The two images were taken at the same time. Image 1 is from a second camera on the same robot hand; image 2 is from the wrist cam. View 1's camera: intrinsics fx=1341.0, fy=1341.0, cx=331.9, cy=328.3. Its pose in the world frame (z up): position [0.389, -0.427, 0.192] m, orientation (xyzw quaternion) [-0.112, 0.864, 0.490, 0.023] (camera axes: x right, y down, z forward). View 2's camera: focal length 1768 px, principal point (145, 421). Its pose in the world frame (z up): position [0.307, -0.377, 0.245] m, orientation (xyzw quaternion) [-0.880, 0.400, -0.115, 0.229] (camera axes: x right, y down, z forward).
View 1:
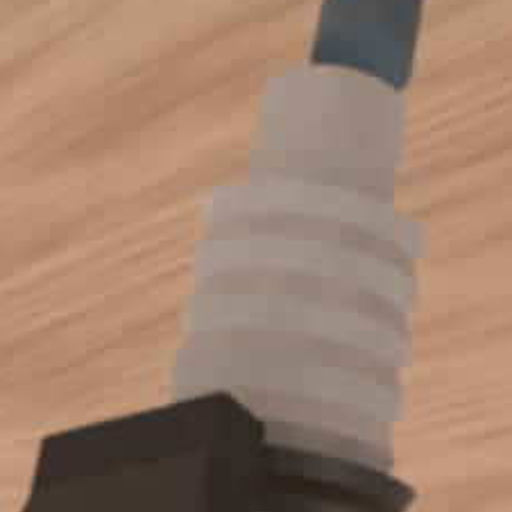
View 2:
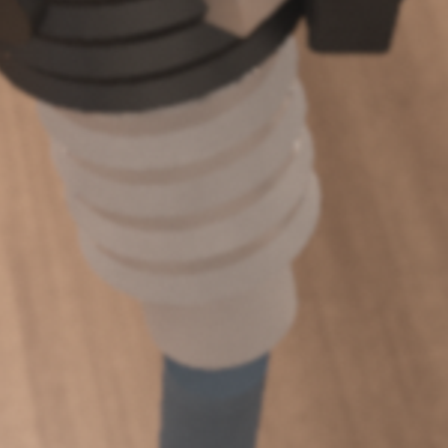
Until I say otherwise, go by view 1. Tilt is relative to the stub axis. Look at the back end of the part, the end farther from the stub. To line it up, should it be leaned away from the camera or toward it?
Toward it

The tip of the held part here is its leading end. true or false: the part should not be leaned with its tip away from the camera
false

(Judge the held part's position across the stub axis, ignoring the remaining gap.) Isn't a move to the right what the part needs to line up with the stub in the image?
Yes

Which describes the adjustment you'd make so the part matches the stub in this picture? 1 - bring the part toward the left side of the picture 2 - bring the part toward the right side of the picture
2

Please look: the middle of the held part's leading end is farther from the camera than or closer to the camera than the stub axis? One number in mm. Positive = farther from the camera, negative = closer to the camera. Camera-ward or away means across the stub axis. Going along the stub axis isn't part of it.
1.0

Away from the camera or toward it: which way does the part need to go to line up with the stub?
toward
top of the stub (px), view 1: (361, 65)
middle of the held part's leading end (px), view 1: (335, 99)
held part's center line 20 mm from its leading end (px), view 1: (303, 286)
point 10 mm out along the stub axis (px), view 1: (346, 141)
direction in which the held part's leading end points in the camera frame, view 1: [0.15, -0.94, 0.29]
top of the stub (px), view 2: (216, 352)
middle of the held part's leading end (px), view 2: (221, 311)
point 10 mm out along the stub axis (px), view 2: (222, 295)
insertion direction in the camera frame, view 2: [-0.02, 0.50, 0.87]
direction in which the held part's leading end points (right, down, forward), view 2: [0.19, 0.60, 0.78]
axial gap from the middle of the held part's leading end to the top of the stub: 4.1 mm
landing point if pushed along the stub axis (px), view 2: (219, 334)
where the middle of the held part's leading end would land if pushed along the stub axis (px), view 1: (341, 68)
